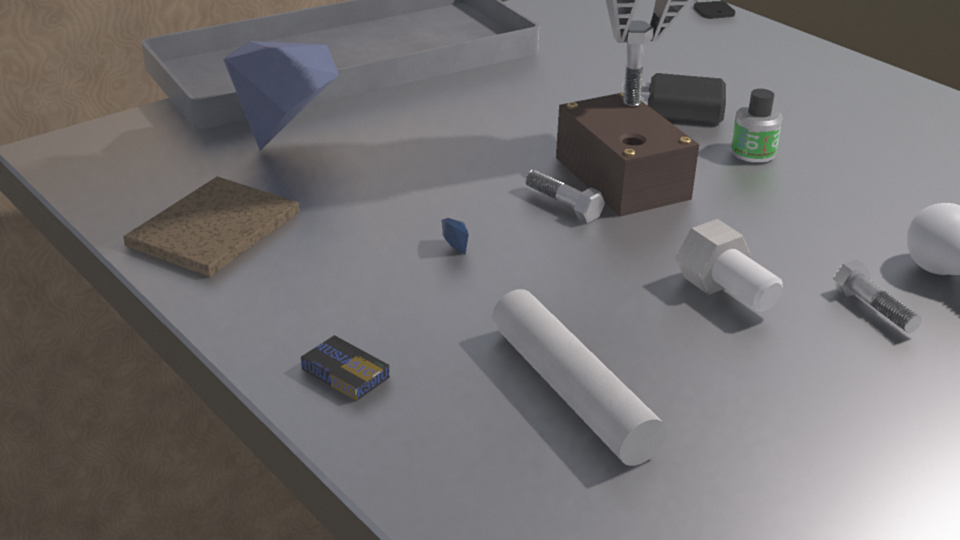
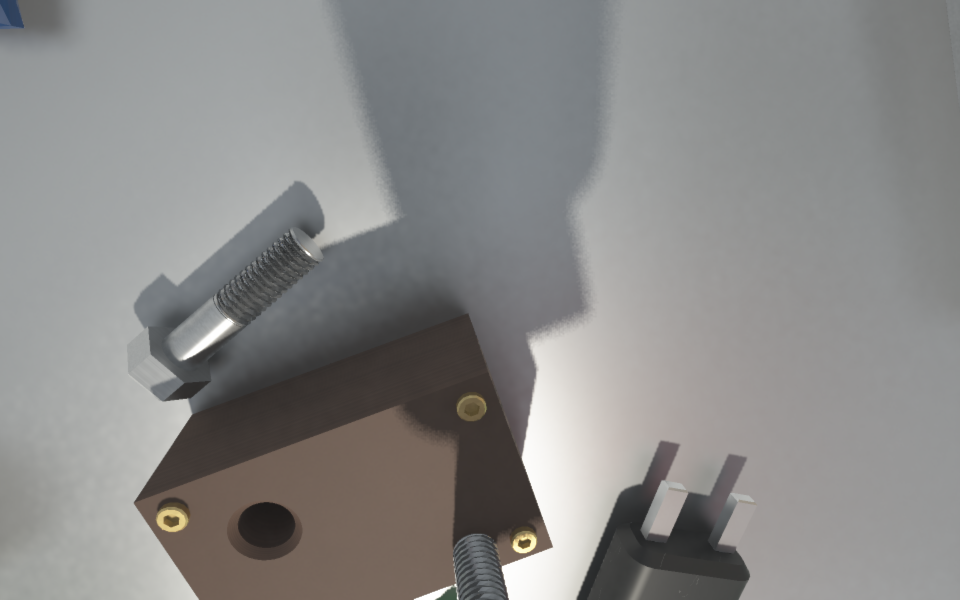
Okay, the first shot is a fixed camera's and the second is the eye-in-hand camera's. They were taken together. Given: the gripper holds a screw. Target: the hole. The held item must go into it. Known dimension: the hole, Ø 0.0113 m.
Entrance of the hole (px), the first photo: [632, 139]
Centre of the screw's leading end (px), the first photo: [631, 102]
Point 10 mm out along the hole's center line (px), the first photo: [634, 122]
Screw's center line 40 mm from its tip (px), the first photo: [636, 36]
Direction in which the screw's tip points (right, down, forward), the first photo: [0.02, 0.82, 0.57]
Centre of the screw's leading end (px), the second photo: [475, 551]
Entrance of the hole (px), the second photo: [265, 530]
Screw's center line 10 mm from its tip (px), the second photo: [480, 585]
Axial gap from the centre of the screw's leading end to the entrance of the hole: 1 mm
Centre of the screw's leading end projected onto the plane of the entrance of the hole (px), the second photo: [474, 547]
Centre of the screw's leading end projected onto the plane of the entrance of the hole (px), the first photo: [631, 104]
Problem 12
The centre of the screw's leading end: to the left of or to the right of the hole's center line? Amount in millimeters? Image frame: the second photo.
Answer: Right, 43 mm
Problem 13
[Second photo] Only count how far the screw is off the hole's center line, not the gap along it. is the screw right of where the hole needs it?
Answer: yes
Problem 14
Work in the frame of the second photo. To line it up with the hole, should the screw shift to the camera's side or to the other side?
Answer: the camera's side
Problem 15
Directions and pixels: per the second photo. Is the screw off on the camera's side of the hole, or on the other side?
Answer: the other side
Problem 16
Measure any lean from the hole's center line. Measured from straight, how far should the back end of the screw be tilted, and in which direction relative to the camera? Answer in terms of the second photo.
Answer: 2.0°, away from the camera
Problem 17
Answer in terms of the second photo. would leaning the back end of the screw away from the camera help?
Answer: yes
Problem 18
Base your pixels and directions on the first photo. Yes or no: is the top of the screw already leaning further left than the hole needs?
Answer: yes
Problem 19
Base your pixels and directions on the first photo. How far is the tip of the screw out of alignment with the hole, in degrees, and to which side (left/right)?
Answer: 1.8 degrees, right
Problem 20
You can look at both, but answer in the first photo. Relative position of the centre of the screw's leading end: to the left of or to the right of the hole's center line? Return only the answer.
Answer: Left
